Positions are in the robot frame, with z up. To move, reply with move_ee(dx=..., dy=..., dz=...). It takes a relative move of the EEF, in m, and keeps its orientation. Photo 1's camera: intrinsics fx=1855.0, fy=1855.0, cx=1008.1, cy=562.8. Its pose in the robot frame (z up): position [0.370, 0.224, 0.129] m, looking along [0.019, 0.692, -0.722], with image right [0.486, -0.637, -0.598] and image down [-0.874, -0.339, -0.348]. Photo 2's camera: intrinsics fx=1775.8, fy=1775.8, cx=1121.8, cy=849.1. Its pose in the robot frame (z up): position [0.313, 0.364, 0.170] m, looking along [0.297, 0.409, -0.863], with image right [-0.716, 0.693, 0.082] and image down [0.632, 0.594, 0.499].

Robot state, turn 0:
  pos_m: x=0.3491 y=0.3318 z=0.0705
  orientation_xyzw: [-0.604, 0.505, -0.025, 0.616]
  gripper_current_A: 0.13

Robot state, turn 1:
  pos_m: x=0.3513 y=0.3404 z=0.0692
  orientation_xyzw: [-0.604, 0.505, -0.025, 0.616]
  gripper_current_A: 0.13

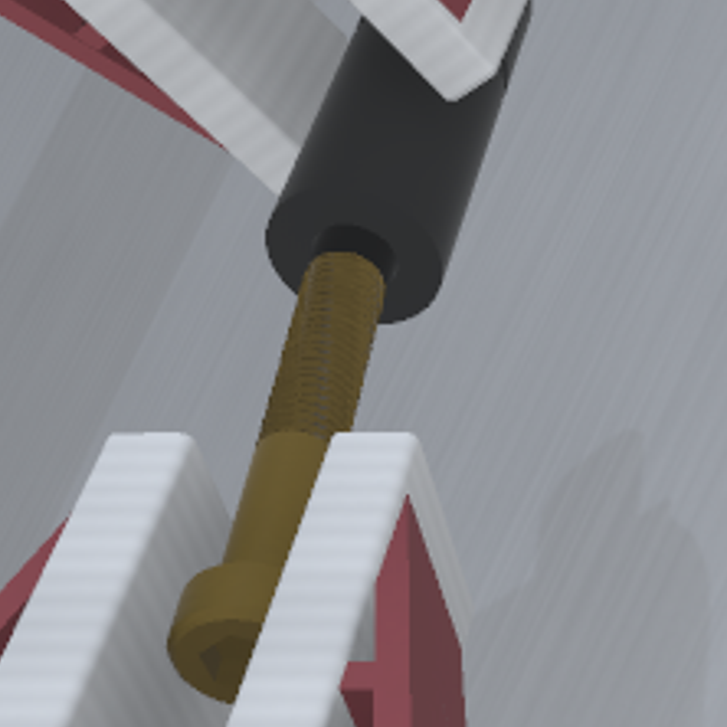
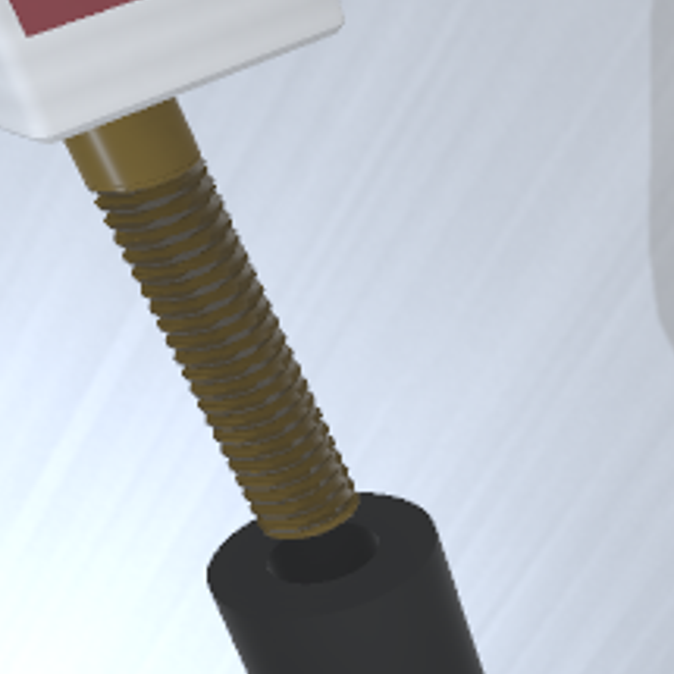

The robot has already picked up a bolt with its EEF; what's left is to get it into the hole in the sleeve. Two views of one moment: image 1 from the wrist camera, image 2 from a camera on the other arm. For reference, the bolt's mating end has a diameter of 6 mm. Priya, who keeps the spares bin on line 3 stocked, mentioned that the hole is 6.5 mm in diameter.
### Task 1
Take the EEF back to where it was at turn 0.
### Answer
move_ee(dx=-0.0022, dy=-0.0086, dz=0.0013)

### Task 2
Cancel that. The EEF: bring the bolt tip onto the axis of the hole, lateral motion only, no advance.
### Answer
move_ee(dx=0.0001, dy=-0.0001, dz=0.0001)
